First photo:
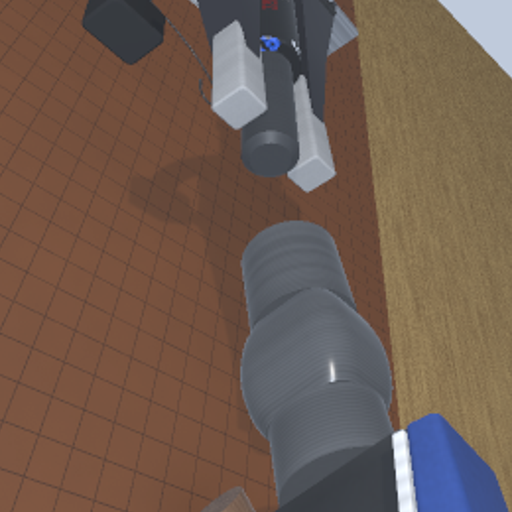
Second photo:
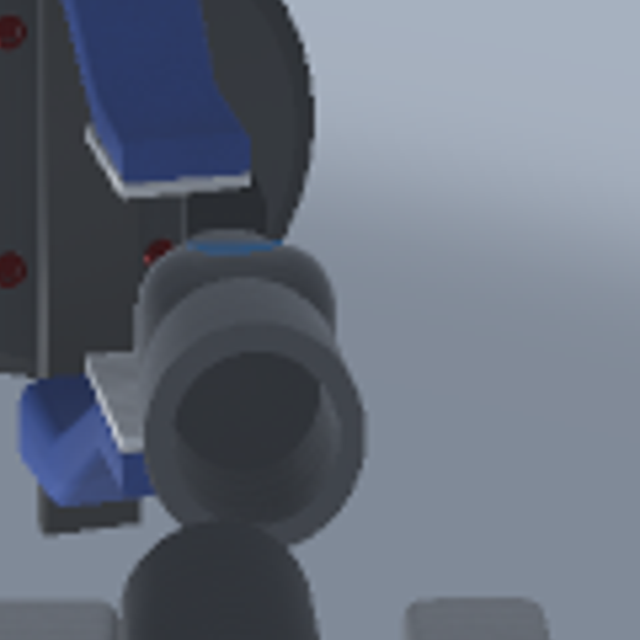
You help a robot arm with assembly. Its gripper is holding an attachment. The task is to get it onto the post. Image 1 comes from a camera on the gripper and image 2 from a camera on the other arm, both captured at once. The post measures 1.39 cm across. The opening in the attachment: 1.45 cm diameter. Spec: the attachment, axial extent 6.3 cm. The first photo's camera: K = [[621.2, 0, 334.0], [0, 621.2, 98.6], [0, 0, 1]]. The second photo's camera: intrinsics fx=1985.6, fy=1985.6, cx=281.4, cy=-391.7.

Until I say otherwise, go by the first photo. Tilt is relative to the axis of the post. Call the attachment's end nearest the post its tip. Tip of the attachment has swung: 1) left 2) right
1

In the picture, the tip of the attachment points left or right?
left

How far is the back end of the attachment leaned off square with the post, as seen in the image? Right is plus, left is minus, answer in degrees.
7°

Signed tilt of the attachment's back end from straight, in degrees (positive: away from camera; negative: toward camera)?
-5°

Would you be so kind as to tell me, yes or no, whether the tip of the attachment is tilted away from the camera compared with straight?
Yes

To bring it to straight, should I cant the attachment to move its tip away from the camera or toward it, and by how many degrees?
Tip toward the camera, 5°

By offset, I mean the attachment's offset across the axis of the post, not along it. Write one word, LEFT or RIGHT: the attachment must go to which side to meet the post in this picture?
LEFT

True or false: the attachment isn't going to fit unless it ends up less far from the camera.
True

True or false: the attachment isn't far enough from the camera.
False

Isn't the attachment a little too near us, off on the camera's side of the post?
No
